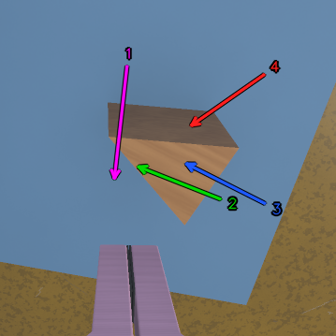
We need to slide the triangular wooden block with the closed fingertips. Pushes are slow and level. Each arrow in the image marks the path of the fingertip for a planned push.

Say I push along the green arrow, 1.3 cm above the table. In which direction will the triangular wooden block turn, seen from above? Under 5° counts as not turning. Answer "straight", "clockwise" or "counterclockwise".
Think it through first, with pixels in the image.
The push goes from [220, 199] to [138, 166].
In the image, it goes mostly left.
The center of mass is at [170, 149]. Projected to the push's height, it's at [168, 143].
The push's line passes below the center of mass.
Pushing left, below the center of mass, turns it clockwise.
Answer: clockwise
